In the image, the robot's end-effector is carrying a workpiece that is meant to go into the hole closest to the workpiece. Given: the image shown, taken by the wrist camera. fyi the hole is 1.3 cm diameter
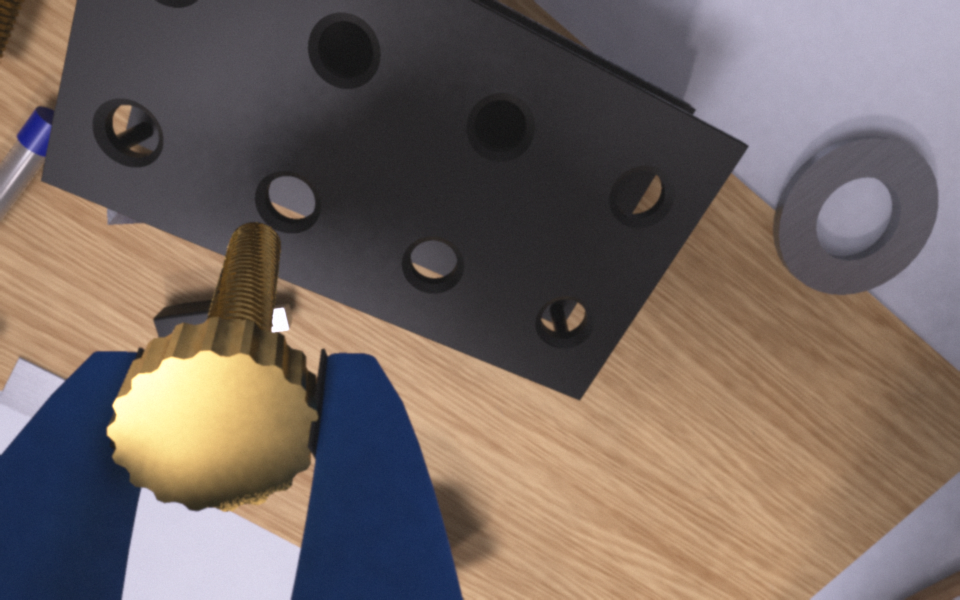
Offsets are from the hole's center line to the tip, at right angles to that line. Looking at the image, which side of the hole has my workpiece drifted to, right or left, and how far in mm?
Left, 4.9 mm
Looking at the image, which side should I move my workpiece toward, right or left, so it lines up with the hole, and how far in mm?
Right, 4.9 mm
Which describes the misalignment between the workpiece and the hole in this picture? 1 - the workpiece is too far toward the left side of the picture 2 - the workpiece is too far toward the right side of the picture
1
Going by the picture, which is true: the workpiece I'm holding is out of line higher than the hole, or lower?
lower
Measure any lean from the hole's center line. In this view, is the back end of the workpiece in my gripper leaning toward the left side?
No
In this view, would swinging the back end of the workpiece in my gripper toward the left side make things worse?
No
